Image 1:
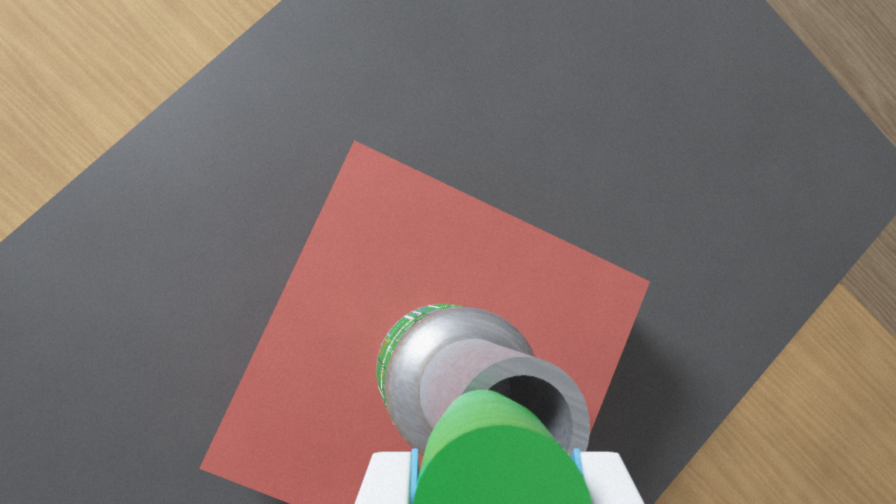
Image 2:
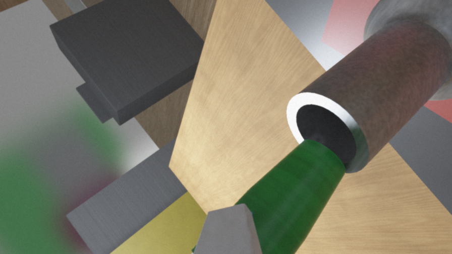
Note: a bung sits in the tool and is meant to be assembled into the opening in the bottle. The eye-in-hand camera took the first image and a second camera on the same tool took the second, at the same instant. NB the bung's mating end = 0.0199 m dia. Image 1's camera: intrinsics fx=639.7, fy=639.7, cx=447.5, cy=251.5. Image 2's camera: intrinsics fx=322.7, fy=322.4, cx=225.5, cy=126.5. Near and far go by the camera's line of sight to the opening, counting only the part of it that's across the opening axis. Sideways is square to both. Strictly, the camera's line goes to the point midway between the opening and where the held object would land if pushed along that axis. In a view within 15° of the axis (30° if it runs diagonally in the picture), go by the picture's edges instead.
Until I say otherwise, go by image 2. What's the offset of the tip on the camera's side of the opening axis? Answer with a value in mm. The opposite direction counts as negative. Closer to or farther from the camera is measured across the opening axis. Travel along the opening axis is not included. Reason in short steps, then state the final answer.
Image 2: tip at x=322, y=157, opening at x=323, y=134
Image 1: tip at x=482, y=430, opening at x=522, y=428
Let g be the gap along the axis, d the offset away from image 2's camera, and s the offset downward in image 2
s ≈ 4.5 mm
In image 2 it looks 5.0 mm out along the axis: 0.82 g + 0.57 d - 0.02 s = 5.0
In image 1 it looks -5.7 mm out along the axis: 0.35 g - 0.94 d + 0.02 s = -5.7
Solving: g = 1.5 mm, d = 6.7 mm
So: -6.7

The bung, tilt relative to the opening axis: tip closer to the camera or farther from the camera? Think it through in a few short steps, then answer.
If it were straight, the bung would be seen about 58° from end-on
It's seen about 67° from end-on
Its back end leans 67 - 58 = 9° farther from the camera, so its tip points closer to the camera
So: closer

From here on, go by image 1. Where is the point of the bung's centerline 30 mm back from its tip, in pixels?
x=493, y=480

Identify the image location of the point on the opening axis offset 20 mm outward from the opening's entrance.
x=559, y=455

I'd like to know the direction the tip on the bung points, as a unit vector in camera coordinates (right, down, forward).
[0.00, 0.05, 1.00]

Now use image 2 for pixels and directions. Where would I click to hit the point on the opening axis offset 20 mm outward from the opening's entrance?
x=275, y=178

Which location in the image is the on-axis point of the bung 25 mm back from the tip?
x=268, y=223

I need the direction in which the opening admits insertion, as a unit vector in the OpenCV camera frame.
[0.74, -0.55, 0.38]

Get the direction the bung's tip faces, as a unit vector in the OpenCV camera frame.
[0.68, -0.68, 0.28]

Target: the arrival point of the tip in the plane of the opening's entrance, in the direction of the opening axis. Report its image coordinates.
x=325, y=154

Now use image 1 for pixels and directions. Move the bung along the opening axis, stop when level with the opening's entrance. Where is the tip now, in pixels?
x=480, y=429
